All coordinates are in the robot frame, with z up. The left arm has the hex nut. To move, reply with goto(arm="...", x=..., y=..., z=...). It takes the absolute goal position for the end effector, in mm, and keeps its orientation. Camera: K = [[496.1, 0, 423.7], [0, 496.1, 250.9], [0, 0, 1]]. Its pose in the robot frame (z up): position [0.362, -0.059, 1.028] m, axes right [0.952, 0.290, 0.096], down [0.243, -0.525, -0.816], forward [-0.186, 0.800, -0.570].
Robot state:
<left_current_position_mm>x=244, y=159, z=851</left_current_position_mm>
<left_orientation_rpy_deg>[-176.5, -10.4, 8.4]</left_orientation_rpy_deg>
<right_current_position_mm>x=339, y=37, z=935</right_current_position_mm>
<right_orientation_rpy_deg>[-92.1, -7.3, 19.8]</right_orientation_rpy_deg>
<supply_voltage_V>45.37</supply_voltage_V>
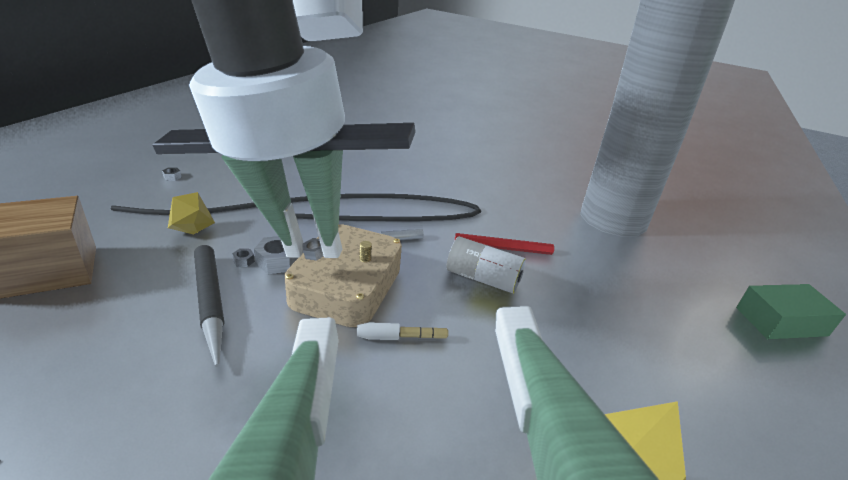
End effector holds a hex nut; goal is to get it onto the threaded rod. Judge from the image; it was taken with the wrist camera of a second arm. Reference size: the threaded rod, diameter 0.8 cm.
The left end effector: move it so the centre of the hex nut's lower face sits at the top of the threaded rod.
goto(arm="left", x=265, y=187, z=847)
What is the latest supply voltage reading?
45.37 V
